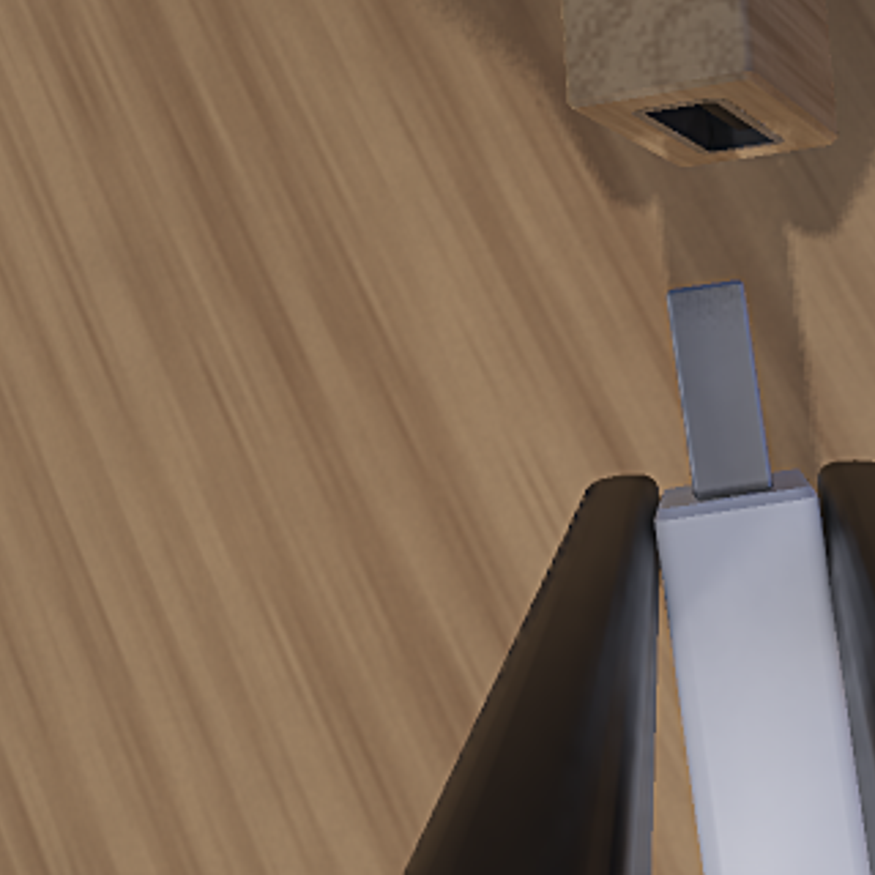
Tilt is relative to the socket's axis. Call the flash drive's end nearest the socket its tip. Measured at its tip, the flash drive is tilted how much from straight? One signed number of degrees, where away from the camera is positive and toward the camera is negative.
-7°
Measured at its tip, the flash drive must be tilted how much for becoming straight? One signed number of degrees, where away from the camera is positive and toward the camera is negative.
+7°
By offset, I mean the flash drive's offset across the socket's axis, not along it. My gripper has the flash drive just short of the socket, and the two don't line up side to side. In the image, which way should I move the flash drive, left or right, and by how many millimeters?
Right, 1.2 mm
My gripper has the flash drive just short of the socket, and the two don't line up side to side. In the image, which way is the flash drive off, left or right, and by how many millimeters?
Left, 1.2 mm
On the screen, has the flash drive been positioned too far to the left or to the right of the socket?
It has been positioned too far to the left.
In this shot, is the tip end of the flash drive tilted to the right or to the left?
It's tilted to the left.
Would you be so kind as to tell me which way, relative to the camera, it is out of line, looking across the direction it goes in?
Toward the camera
